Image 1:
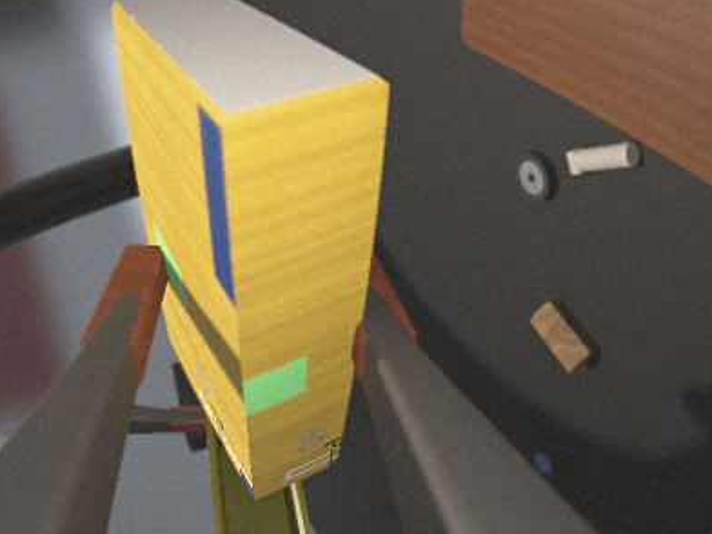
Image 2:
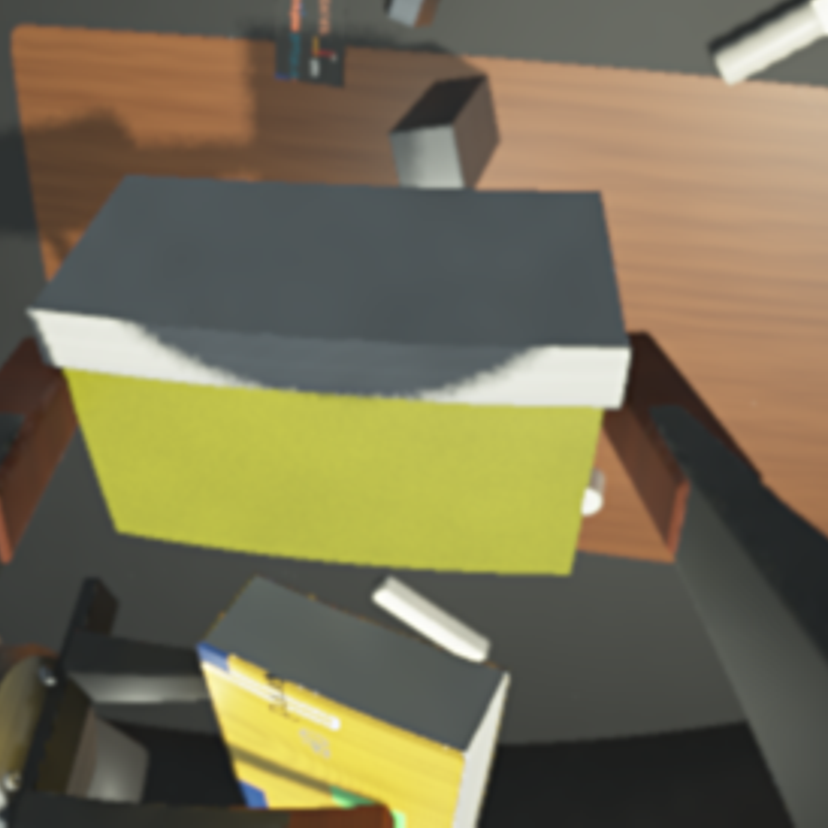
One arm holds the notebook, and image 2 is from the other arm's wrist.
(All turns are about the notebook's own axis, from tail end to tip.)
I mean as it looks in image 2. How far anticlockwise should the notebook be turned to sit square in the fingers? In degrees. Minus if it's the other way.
24
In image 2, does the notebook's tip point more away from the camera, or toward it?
Toward
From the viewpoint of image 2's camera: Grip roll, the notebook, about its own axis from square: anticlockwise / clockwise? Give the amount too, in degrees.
24° clockwise
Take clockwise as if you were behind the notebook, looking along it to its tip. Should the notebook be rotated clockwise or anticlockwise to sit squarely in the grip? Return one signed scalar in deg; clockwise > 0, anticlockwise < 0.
24
